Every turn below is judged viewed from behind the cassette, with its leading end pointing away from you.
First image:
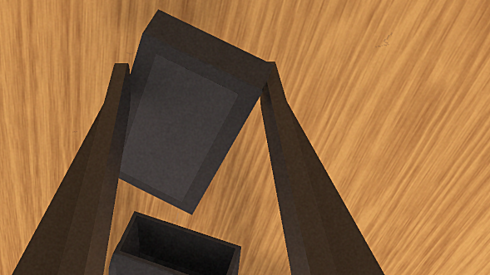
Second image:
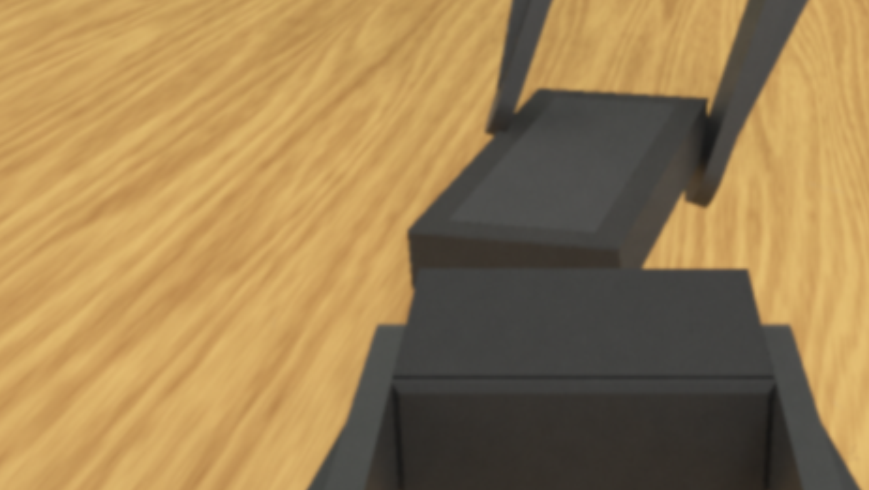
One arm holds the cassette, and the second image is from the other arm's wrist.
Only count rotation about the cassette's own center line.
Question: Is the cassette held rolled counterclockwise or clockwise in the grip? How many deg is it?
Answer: clockwise, 23°
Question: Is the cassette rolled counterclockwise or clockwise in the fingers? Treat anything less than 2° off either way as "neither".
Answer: clockwise
